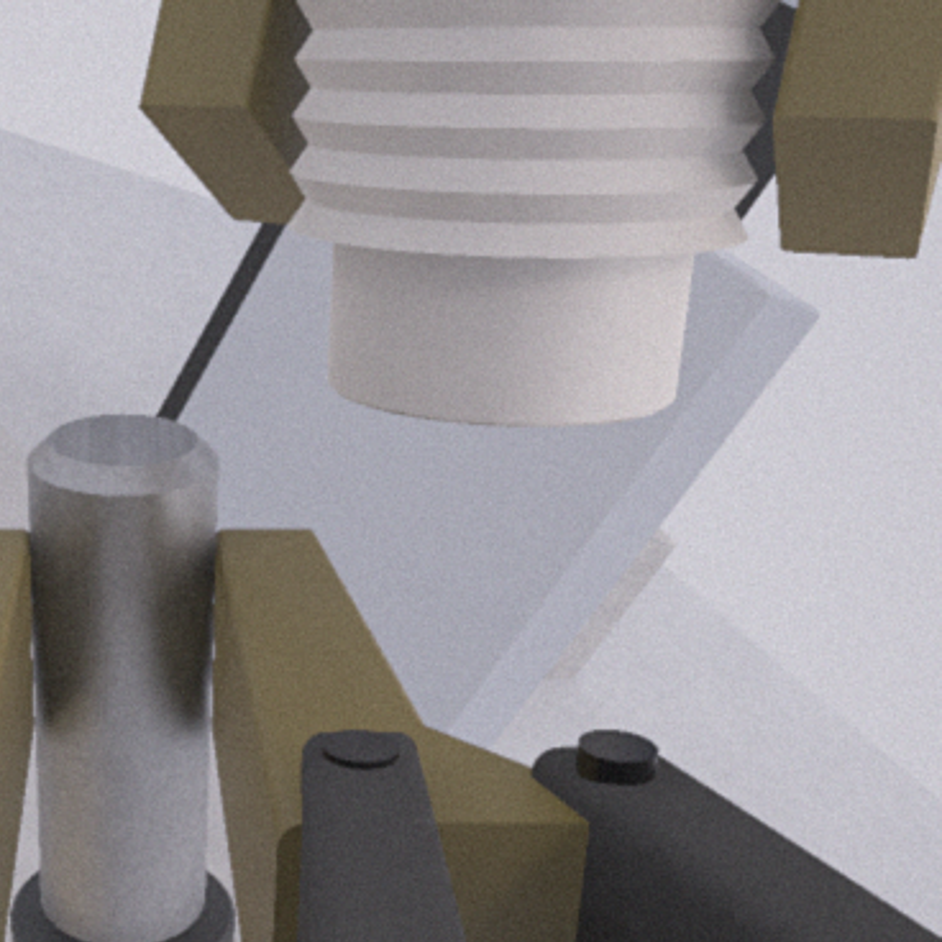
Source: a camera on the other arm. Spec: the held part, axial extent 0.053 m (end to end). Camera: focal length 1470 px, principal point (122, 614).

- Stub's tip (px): (122, 438)
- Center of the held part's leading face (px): (496, 387)
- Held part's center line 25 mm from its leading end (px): (526, 52)
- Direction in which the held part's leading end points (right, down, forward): [0.00, 0.93, 0.36]
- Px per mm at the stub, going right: 10.7
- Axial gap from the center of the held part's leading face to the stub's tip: 10.1 mm
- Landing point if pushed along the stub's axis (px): (482, 504)
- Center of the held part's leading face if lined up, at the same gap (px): (122, 332)
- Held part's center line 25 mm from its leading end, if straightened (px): (536, 54)
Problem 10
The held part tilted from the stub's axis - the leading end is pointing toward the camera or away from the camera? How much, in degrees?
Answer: Toward, 6°
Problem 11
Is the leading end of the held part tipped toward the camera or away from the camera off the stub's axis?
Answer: Toward
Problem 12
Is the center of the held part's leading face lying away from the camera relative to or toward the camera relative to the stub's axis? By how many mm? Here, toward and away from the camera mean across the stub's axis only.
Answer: Toward, 12.0 mm
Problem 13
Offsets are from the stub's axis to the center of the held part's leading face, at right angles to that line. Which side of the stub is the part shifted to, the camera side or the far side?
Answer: The camera side, 12.0 mm.
